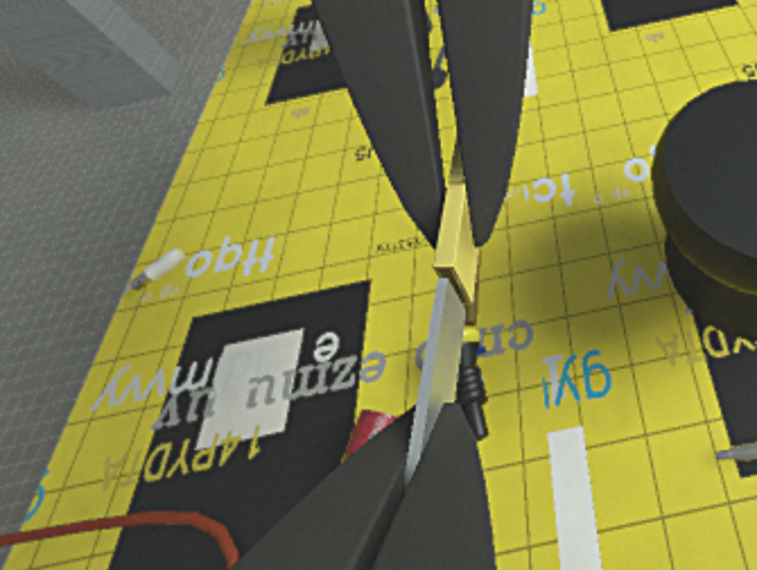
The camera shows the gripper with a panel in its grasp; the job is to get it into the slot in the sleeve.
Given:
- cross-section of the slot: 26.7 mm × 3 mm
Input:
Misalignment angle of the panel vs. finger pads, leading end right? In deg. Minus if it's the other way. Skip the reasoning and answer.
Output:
0
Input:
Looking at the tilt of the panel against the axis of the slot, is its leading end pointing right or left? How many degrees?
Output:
0 deg
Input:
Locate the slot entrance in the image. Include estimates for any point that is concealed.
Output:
(454, 287)
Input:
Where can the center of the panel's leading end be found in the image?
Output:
(452, 294)
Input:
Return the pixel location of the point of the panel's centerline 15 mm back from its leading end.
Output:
(444, 355)
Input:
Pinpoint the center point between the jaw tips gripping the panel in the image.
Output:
(438, 412)
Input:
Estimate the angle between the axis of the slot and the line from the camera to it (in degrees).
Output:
71
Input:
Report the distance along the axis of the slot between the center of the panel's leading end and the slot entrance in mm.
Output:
2 mm
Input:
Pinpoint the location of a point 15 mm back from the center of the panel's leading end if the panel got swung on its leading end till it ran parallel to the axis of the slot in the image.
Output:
(444, 355)
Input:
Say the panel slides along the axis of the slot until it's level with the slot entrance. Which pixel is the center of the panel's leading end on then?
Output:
(454, 287)
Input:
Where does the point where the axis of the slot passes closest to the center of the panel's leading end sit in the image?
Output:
(452, 294)
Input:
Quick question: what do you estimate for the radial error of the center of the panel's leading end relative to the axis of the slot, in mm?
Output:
0
